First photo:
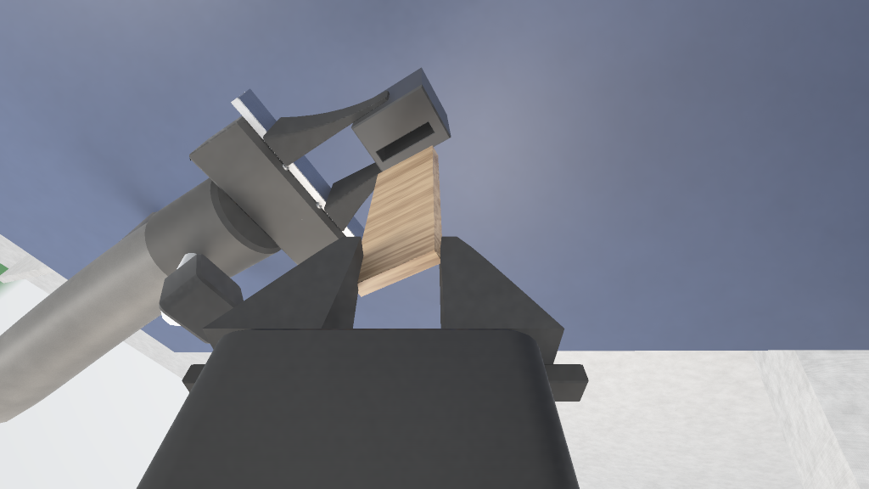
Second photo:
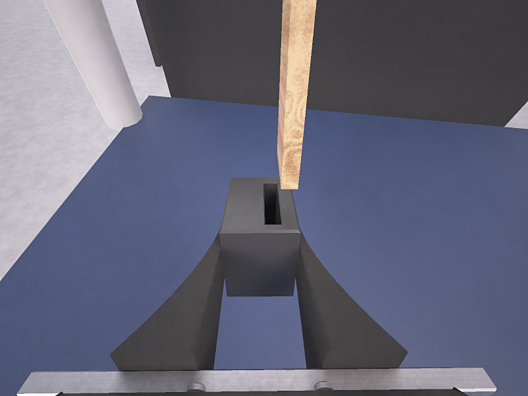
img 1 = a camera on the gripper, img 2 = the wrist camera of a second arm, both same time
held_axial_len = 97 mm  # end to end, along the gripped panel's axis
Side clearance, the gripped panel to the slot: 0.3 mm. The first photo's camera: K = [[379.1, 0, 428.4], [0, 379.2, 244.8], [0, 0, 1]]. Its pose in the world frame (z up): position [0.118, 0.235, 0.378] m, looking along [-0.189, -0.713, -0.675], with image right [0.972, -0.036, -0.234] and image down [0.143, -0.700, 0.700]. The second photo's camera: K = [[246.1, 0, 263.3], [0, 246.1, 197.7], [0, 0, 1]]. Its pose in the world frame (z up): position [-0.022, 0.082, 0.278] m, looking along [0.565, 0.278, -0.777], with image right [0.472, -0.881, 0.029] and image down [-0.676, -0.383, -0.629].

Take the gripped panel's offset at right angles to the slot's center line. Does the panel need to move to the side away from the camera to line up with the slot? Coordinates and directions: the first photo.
No
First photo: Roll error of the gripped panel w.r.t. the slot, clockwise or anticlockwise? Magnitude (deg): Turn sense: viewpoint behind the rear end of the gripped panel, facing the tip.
clockwise, 0.8°
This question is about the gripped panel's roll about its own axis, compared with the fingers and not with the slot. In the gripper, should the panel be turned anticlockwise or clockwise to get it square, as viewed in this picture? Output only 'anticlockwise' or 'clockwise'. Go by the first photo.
clockwise
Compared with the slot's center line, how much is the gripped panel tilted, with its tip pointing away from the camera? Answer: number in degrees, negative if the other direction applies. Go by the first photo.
-0.6
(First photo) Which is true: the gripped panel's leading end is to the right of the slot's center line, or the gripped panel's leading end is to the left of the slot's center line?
right
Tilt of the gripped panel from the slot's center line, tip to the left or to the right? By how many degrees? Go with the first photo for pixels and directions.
right, 1.2°
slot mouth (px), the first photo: [405, 142]
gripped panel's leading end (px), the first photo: [407, 164]
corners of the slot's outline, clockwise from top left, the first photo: [376, 151], [428, 121], [434, 132], [383, 161]
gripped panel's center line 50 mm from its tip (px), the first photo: [402, 209]
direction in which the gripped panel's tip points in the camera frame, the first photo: [0.00, -0.60, 0.80]
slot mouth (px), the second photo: [271, 200]
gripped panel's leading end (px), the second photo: [286, 168]
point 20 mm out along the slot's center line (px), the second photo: [272, 165]
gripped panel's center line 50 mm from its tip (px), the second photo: [294, 41]
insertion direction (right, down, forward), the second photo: [-0.01, 0.84, 0.55]
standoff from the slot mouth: 19.5 mm
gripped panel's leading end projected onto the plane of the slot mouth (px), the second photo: [283, 202]
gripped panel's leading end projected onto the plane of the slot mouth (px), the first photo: [408, 151]
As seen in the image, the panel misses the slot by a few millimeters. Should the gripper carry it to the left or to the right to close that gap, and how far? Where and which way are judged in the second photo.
To the left, 6.3 mm
